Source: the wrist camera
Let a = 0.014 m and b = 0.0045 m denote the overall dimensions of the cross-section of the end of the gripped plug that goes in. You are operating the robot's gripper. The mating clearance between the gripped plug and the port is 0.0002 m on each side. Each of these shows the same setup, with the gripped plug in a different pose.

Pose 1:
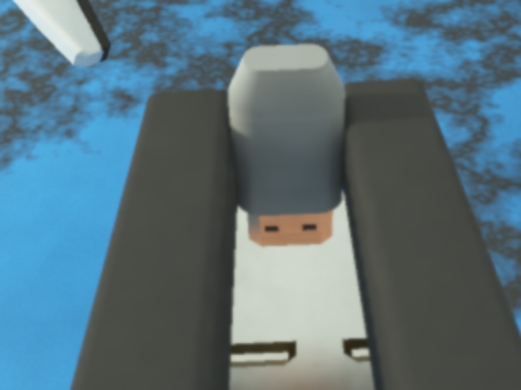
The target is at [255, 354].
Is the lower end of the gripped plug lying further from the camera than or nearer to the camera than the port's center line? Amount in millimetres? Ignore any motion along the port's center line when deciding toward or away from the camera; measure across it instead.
Further, 8.9 mm
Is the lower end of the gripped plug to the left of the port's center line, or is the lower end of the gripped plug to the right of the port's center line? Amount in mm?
Right, 7.4 mm
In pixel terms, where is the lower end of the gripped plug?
[290, 236]
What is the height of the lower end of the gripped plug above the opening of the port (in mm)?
19.0 mm

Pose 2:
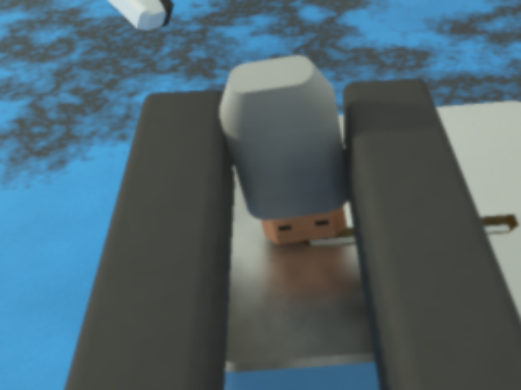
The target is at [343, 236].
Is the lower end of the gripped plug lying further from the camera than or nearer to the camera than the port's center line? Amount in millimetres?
Further, 0.5 mm
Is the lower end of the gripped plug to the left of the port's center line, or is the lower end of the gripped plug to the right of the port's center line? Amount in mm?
Left, 6.2 mm
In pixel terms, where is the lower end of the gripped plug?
[306, 230]
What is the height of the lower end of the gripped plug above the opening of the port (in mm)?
1.5 mm

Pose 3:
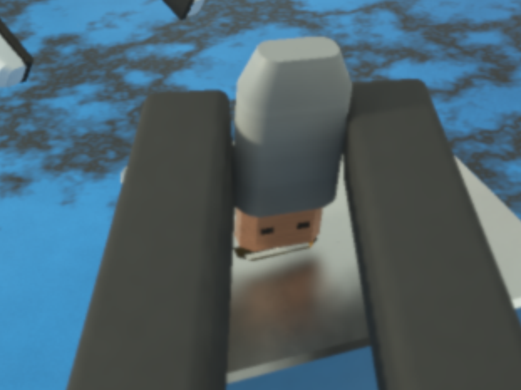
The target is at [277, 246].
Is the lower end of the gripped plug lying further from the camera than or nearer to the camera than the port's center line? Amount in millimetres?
Nearer, 2.4 mm
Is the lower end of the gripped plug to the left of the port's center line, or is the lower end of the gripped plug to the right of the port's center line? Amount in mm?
Right, 0.4 mm
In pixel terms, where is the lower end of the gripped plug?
[278, 239]
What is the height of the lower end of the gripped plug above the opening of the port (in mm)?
3.2 mm

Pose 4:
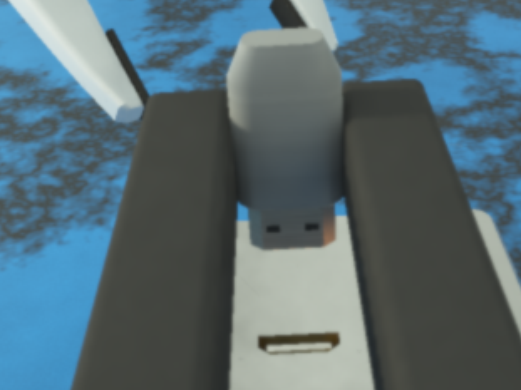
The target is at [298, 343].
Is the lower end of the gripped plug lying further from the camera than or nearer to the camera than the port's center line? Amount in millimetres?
0.0 mm
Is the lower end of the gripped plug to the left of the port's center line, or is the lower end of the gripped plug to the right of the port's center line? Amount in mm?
0.0 mm
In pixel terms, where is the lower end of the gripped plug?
[293, 241]
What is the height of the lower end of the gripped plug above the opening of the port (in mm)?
21.4 mm

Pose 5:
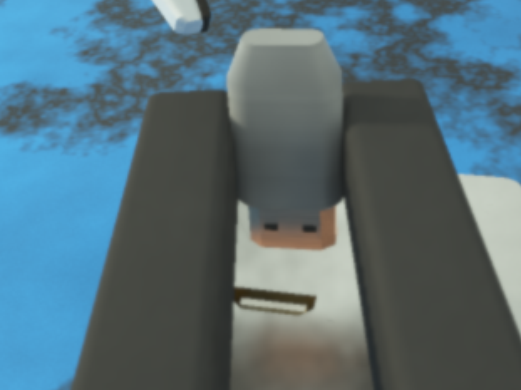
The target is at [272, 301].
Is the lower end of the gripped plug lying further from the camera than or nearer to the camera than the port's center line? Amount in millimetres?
Further, 2.0 mm
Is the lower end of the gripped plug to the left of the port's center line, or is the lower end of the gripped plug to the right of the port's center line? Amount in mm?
Right, 4.3 mm
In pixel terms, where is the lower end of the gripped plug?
[293, 241]
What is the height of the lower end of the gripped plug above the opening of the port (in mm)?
11.3 mm

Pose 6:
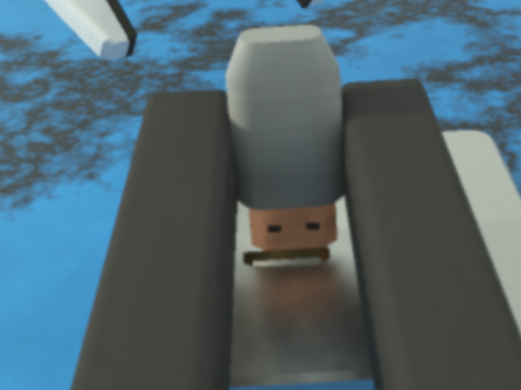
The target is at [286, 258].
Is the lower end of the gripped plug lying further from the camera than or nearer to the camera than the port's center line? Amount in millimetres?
Further, 0.6 mm
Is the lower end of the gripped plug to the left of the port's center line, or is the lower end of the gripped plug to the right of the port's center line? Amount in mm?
Right, 1.5 mm
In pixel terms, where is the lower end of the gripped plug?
[294, 242]
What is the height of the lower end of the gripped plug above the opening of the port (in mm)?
2.6 mm

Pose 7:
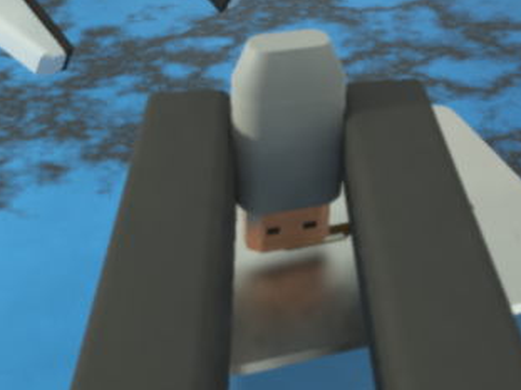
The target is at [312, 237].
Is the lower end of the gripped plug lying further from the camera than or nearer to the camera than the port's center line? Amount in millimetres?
Nearer, 4.0 mm
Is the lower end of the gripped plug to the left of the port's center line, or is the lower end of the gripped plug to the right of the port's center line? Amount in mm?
Left, 4.2 mm
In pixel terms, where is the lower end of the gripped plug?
[287, 241]
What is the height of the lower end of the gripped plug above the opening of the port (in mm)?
2.4 mm

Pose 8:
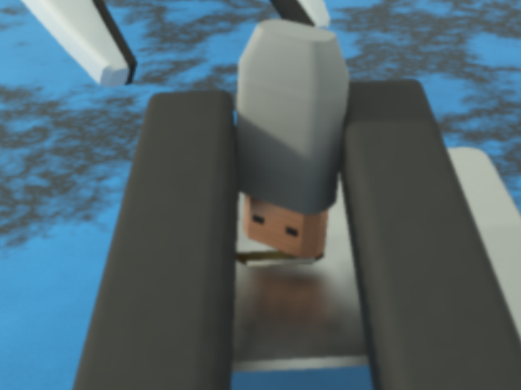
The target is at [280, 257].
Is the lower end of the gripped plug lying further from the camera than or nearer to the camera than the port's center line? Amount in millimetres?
0.0 mm
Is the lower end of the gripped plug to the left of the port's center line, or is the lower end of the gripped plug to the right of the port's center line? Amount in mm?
Right, 0.1 mm
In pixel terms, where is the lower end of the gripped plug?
[280, 243]
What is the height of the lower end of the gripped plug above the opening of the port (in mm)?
2.7 mm
